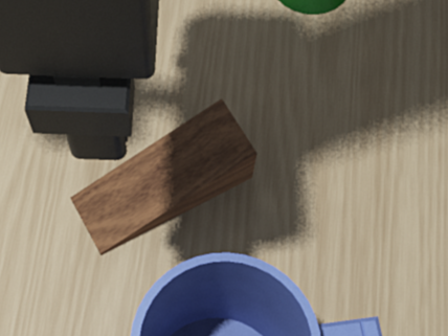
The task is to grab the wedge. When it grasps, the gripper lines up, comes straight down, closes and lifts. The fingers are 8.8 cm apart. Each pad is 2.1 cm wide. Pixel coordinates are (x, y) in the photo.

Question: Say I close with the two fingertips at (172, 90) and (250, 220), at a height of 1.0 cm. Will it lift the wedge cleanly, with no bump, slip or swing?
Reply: Yes
